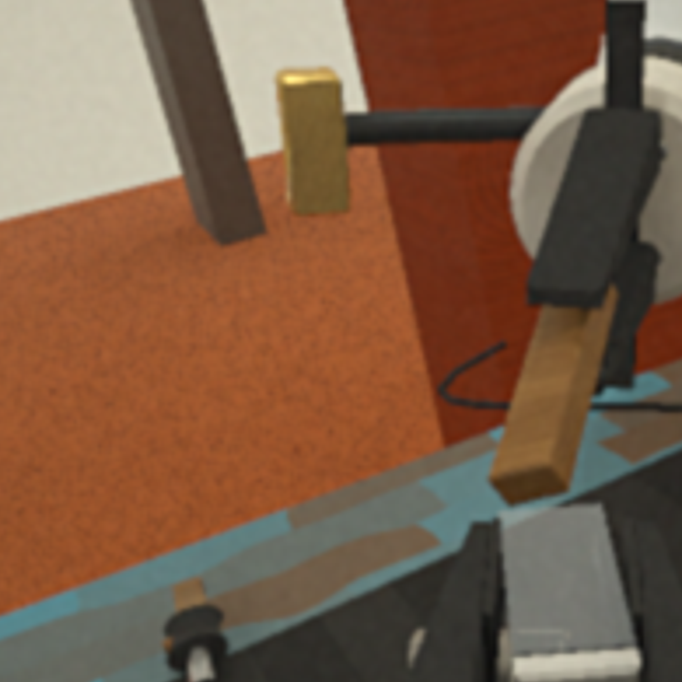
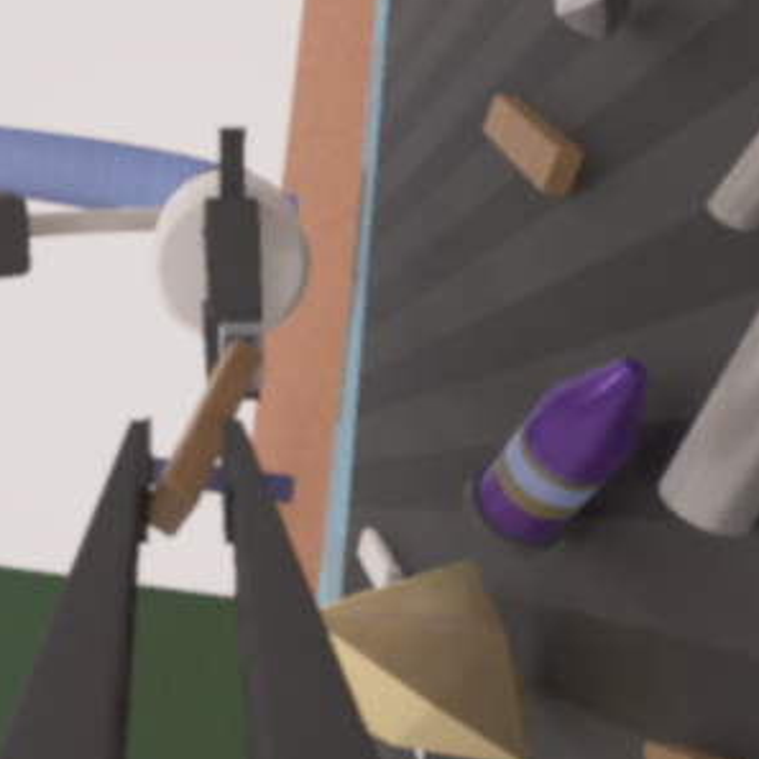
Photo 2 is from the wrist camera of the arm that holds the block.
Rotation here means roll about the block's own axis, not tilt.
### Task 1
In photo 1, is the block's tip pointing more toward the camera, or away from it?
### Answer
Toward
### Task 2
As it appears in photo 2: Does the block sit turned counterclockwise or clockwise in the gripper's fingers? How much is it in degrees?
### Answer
Clockwise, 27 deg
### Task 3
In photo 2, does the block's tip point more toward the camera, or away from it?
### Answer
Away
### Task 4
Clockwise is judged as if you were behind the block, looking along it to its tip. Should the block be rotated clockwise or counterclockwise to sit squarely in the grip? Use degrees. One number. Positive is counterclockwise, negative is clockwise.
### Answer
27
